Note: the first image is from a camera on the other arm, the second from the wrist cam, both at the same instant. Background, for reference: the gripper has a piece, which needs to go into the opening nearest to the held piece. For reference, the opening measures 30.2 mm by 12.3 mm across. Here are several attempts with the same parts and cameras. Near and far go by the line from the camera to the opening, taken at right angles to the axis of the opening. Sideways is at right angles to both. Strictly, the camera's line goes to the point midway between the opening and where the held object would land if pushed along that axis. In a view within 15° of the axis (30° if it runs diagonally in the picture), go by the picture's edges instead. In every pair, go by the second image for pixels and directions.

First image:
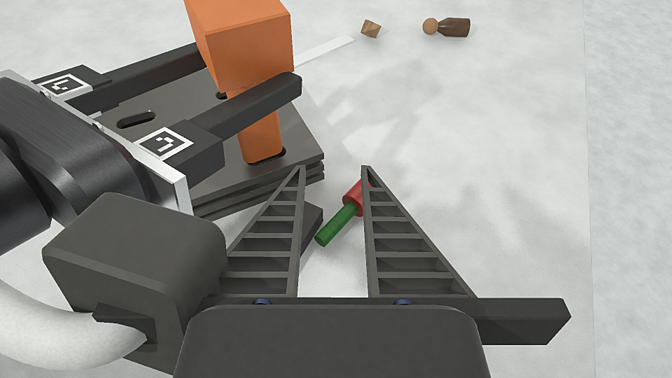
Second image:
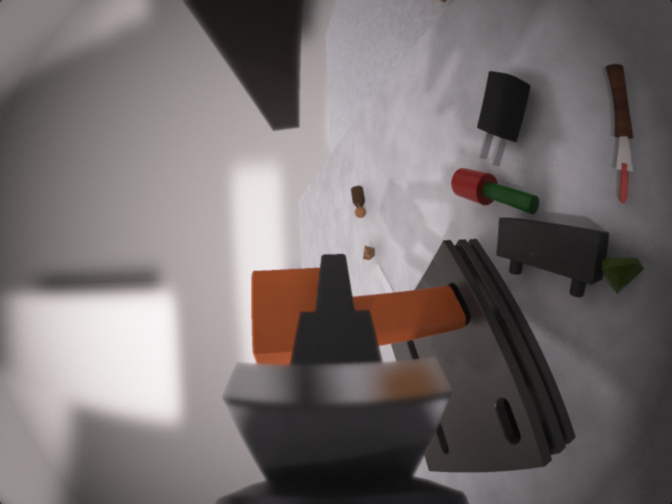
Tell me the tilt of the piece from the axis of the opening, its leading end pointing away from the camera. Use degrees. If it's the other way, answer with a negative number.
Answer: 1

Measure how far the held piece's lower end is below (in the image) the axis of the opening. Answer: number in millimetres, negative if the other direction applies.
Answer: 1

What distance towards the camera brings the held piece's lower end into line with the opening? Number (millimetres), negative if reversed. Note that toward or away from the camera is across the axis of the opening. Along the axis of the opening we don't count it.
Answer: -3
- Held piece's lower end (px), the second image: (454, 306)

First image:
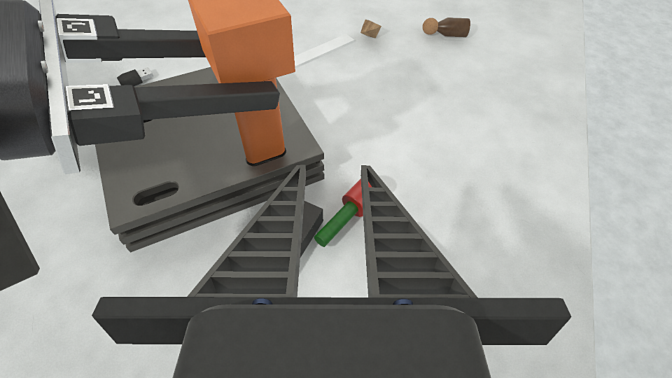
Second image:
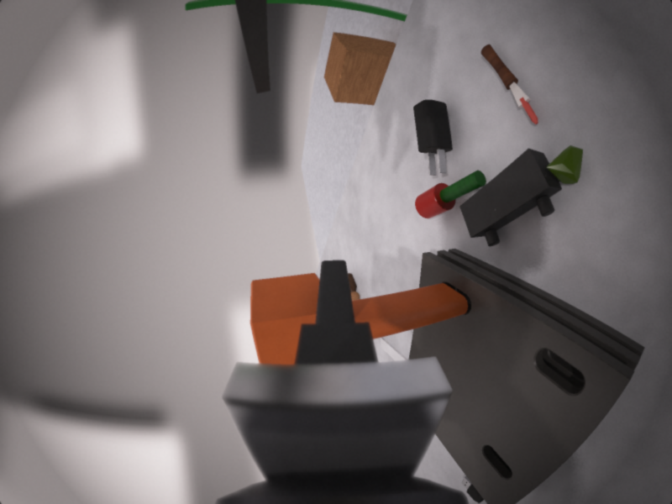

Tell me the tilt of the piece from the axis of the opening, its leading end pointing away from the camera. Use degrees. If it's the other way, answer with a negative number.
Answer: 0

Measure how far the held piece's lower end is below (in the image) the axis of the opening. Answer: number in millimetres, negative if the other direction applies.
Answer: 0

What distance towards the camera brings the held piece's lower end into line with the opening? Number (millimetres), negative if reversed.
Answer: 0
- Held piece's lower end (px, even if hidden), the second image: (453, 297)

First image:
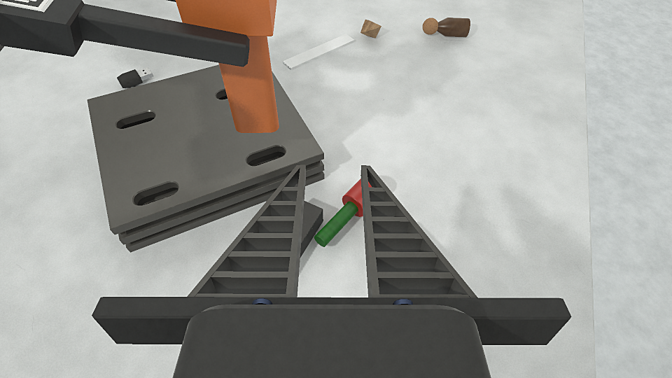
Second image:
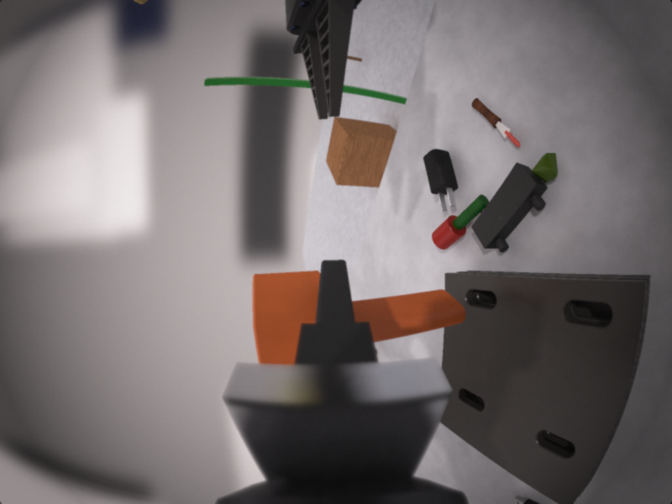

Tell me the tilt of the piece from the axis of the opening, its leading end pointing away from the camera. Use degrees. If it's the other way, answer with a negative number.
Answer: -1

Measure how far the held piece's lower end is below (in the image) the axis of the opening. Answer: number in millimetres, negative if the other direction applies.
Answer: 1

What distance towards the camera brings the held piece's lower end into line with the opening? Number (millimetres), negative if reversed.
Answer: -2
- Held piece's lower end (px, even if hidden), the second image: (452, 305)

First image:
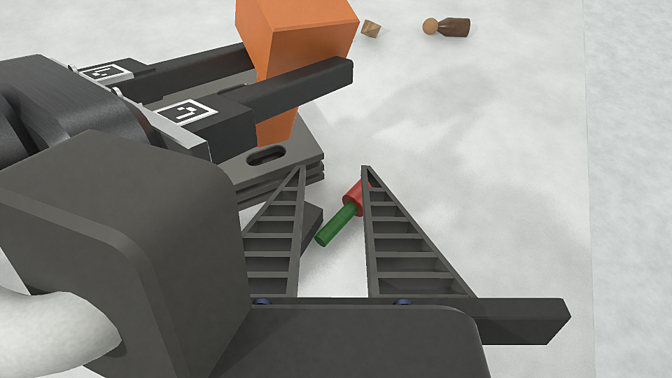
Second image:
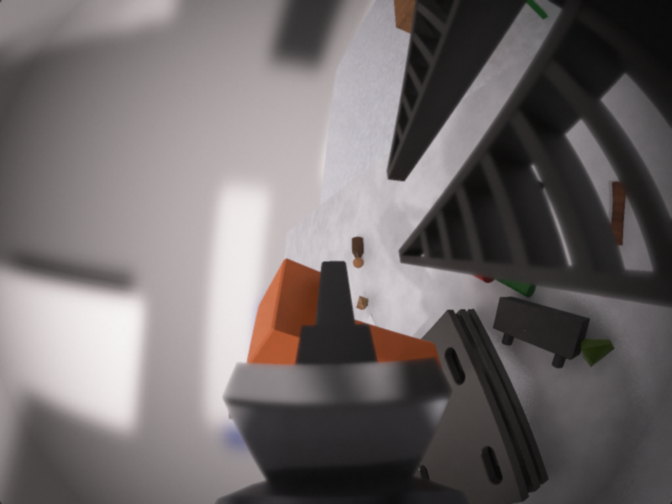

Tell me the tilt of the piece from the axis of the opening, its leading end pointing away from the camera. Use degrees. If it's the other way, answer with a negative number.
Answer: 10

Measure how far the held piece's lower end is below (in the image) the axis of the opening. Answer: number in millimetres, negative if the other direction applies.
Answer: -6

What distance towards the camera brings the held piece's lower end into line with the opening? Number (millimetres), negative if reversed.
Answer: -5
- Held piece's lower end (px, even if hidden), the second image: (433, 361)
